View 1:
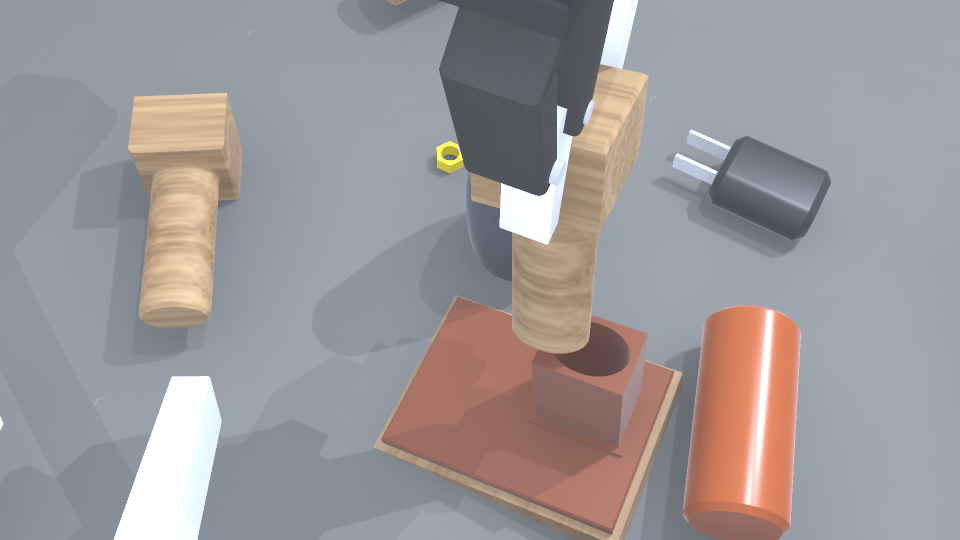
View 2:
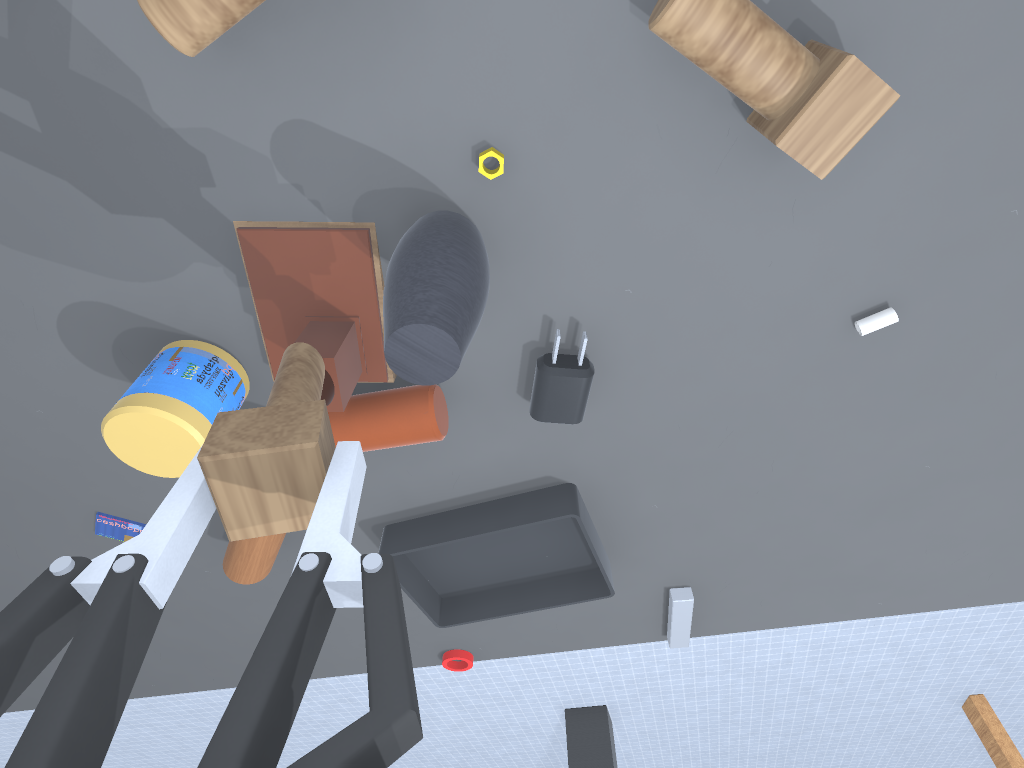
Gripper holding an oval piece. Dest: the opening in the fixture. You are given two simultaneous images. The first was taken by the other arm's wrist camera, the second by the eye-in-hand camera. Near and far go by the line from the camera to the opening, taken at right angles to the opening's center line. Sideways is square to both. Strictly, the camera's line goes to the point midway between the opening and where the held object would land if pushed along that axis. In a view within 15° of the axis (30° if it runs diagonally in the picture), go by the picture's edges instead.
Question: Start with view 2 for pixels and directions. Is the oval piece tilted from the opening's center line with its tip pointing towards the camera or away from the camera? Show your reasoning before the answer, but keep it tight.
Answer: Tip at (304, 365)
50 mm back along its center line: (286, 437)
If it were straight, that would be at (254, 442)
The difference has a component of 16.2 px towards the camera
At about 2.36 px/mm, that's 16.2 / 2.36 = 6.9 mm
Its tail end leans asin(6.9 / 50) = 8° that way, so its tip points away from the camera
Answer: Away
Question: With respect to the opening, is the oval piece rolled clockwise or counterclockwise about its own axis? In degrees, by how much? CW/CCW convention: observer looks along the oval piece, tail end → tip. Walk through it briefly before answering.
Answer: Across its tip, its midline runs from (286, 367) to (322, 363)
Matched to the opening, that would run from (285, 367) to (322, 364)
So it's rolled about 2° counterclockwise
Answer: Counterclockwise, 2°
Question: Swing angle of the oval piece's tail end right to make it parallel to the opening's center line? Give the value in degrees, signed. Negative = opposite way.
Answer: -9
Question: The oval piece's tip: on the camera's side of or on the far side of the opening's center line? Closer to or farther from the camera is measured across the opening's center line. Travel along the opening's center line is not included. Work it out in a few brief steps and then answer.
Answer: View 2: tip at (304, 365), opening at (314, 385)
View 1: tip at (550, 332), opening at (589, 348)
Let g be the gap along the axis, d the offset away from view 2's camera, and s the offset to the right in view 2
s ≈ -7.4 mm
In view 2 it looks -5.1 mm out along the axis: 0.6 g + 0.8 d + 0.02 s = -5.1
In view 1 it looks 4.1 mm out along the axis: 0.49 g - 0.72 d + 0.5 s = 4.1
Solving: g = 3.2 mm, d = -8.6 mm
Answer: Camera's side
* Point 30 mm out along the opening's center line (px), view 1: (591, 289)
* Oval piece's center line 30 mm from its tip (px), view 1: (553, 254)
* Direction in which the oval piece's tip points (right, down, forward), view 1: [0.02, 0.70, 0.71]
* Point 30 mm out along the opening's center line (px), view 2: (289, 428)
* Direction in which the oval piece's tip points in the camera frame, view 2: [-0.20, -0.49, 0.85]
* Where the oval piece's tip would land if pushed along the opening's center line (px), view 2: (306, 361)
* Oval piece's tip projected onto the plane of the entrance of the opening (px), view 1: (550, 338)
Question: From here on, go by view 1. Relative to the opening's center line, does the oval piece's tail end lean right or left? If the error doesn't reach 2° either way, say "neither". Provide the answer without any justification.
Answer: Right
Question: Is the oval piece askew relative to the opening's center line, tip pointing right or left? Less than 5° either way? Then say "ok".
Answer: ok
